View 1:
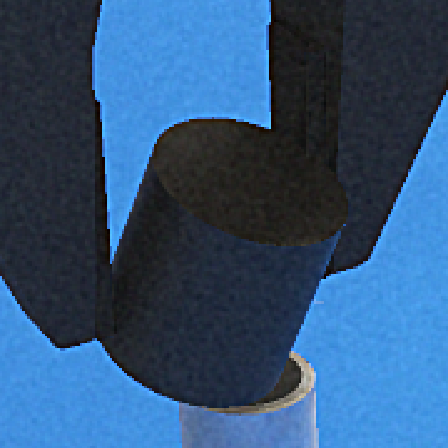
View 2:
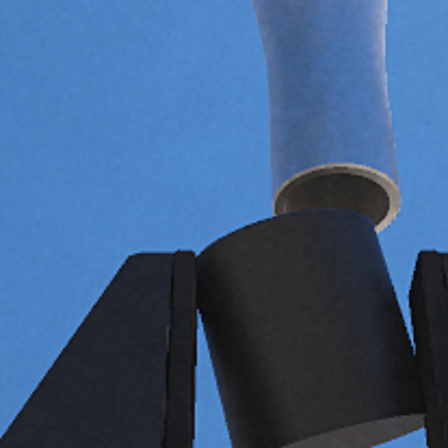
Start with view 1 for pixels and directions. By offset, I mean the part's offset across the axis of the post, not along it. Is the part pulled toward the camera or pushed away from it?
pulled
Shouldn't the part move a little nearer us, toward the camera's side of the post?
No
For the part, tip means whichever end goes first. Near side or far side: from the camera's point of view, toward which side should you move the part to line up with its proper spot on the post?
Far side
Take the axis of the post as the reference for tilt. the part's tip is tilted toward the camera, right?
no
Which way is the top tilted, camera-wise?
Toward the camera.
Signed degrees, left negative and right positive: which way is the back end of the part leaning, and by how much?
+20°
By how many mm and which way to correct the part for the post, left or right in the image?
4.3 mm right
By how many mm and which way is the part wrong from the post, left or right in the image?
4.3 mm left
